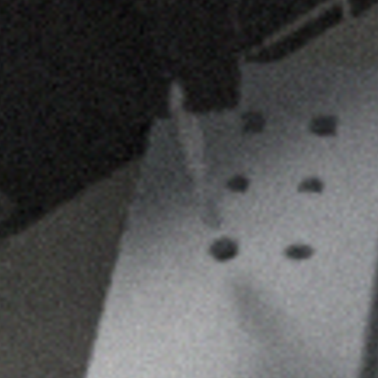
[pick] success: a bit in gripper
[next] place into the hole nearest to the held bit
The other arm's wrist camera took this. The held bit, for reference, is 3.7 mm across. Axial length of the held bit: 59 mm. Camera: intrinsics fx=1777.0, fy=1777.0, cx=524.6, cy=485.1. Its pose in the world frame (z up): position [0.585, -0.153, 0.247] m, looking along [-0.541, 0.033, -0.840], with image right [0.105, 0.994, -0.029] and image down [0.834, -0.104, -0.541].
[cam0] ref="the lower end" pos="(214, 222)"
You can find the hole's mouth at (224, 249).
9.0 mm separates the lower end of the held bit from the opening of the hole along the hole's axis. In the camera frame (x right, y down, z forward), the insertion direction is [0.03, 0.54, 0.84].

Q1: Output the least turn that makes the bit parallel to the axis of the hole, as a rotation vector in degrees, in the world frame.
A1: [0, 0, 0]
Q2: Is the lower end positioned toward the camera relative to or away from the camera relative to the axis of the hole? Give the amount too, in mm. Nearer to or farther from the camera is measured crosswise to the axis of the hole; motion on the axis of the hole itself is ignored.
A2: Toward, 2 mm
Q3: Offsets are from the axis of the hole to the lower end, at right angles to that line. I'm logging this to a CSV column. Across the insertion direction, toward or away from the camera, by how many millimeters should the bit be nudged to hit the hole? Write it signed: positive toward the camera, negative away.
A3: -2
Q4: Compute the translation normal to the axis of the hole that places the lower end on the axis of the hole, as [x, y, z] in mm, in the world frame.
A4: [-2.0, 0.1, 0.0]
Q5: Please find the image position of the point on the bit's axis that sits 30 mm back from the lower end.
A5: (177, 88)
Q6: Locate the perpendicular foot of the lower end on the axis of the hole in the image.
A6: (214, 213)
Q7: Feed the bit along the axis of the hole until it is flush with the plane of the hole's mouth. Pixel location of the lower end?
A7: (223, 258)
